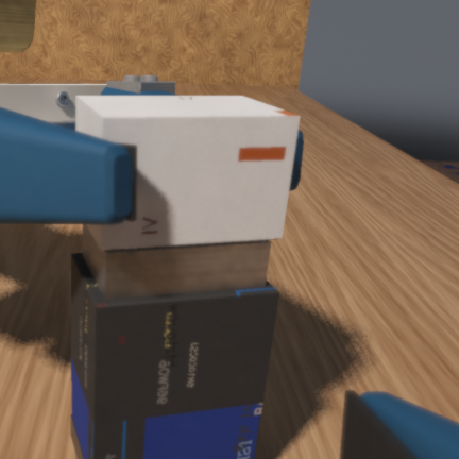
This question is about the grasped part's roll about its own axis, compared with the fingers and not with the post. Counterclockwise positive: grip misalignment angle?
-27°

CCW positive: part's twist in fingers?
-27°
